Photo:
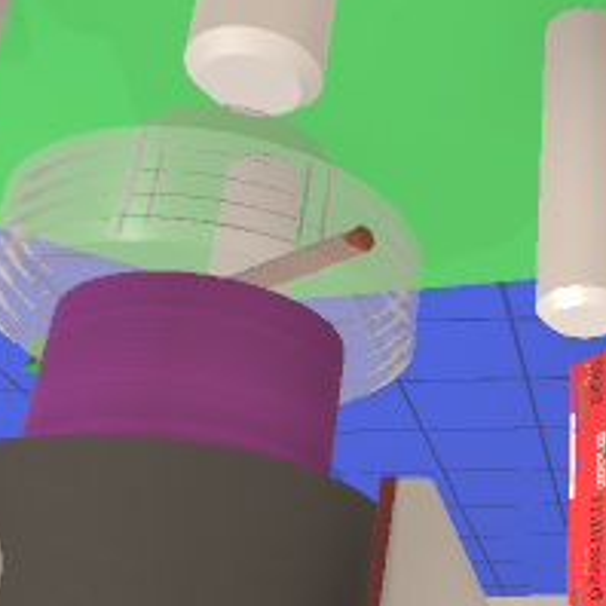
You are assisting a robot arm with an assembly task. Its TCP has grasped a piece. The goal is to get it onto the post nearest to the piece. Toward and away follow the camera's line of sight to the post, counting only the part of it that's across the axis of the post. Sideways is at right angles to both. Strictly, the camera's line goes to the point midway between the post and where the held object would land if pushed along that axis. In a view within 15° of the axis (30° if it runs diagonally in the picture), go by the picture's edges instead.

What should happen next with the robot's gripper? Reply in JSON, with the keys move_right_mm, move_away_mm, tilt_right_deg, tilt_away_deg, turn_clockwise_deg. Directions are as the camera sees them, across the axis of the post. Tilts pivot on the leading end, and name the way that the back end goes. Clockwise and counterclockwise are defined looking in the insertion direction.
{"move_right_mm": 0.0, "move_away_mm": 0.0, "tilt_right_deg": 0, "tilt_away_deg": 0, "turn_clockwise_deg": 0}
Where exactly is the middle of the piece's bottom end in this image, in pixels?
x=237, y=160
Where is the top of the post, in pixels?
x=251, y=86
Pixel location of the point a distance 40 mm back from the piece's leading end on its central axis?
x=165, y=540
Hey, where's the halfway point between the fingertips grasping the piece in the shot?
x=173, y=483
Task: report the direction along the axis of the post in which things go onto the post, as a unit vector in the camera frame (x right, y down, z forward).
[0.00, -0.87, 0.49]
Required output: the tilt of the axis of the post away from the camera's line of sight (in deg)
53 deg
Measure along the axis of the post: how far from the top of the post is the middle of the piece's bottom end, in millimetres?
10 mm
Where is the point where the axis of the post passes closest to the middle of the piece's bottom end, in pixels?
x=237, y=160
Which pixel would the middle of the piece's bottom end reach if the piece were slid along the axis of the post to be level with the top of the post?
x=251, y=86
